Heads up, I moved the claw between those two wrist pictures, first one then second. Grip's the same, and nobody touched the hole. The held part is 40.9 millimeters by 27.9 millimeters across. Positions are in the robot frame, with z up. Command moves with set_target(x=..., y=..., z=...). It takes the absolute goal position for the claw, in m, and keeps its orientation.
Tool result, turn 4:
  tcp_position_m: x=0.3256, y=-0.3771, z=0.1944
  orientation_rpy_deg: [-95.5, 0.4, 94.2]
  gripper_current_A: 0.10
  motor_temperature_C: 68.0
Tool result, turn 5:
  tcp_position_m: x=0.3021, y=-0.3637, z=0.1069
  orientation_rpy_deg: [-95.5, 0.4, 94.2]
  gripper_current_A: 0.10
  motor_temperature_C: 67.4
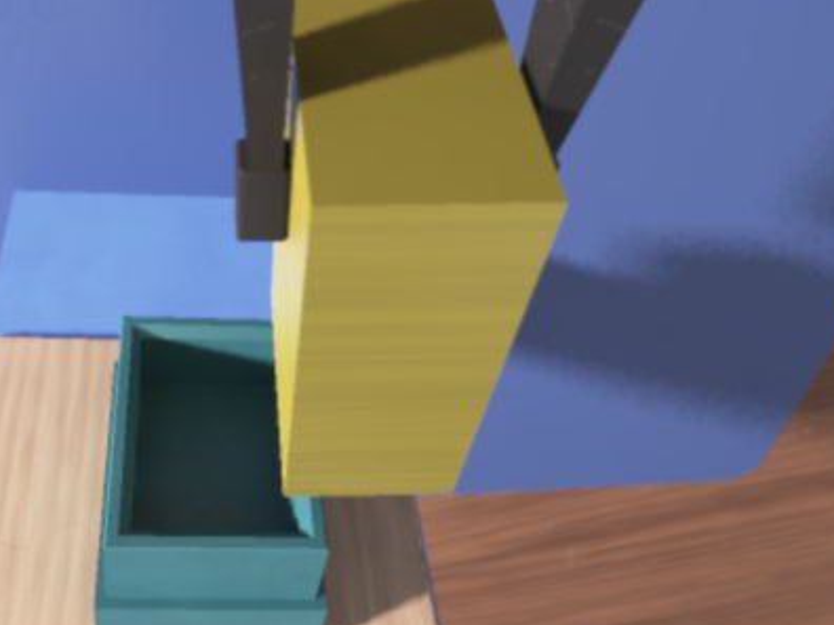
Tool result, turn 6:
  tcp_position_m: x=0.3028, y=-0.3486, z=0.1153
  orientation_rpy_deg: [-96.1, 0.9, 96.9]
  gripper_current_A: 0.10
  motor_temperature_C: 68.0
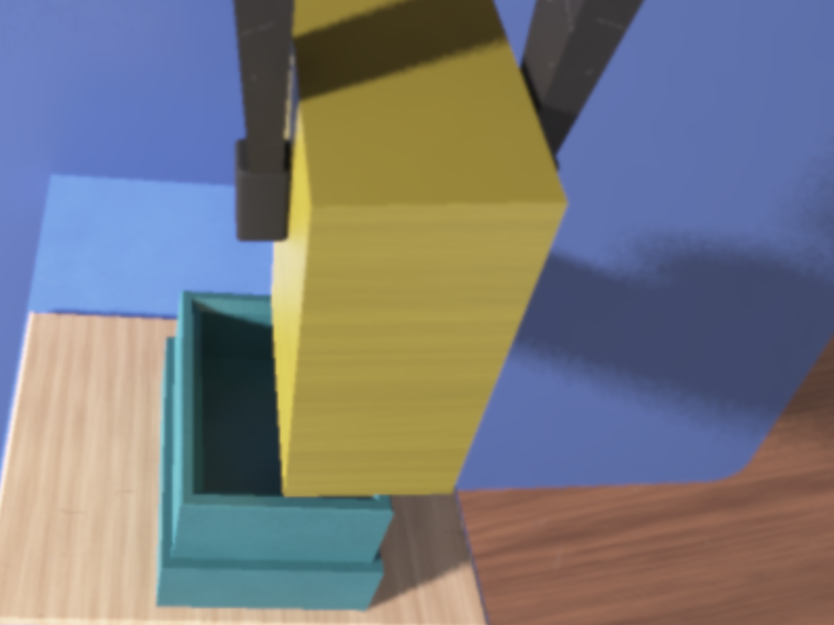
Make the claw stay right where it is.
set_target(x=0.3028, y=-0.3486, z=0.1153)
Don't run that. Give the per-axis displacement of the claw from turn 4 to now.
x=-0.0228, y=0.0285, z=-0.0791
